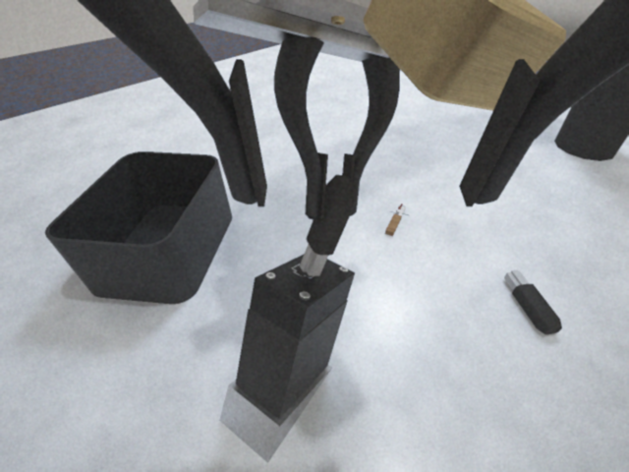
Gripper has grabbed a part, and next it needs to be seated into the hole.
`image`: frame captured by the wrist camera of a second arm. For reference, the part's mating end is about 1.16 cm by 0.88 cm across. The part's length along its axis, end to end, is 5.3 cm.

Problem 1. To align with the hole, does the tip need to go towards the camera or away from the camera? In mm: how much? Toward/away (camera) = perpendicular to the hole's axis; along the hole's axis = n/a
1.5 mm away
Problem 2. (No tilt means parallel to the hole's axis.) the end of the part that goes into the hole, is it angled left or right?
left
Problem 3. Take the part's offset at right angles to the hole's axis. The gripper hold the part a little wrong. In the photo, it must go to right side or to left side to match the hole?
Left side
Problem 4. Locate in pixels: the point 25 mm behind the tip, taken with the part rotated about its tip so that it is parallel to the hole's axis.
(320, 227)
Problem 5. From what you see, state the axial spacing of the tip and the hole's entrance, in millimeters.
2.7
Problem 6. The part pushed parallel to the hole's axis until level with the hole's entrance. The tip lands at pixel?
(309, 273)
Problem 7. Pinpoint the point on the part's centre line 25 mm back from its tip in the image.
(325, 230)
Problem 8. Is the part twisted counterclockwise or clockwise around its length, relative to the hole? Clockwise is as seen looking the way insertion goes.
Clockwise
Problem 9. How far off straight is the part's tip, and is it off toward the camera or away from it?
4.5°, away from the camera
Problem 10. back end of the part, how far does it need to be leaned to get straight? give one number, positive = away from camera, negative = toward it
+4.5°
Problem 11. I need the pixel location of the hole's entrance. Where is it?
(304, 271)
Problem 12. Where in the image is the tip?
(310, 269)
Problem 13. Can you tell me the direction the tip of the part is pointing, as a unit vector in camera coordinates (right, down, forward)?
[-0.34, 0.83, 0.45]
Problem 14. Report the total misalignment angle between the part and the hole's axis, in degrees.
8.4
